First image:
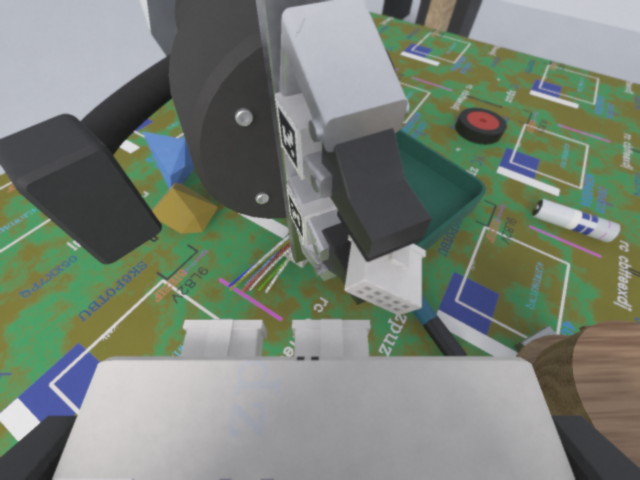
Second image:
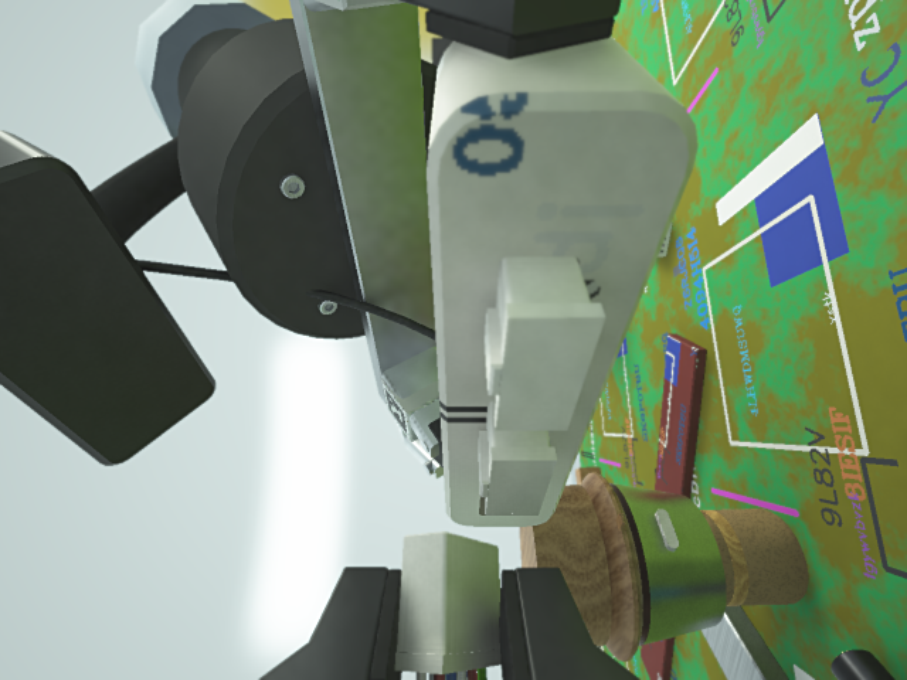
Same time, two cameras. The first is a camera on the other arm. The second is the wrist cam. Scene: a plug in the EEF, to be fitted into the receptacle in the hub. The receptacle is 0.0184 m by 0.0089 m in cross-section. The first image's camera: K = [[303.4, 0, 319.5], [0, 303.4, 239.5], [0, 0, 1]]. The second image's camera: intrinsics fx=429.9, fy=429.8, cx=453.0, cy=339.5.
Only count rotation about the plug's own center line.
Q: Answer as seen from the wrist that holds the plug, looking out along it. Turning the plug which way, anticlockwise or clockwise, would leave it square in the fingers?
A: clockwise

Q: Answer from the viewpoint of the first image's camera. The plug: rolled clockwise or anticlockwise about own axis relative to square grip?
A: clockwise
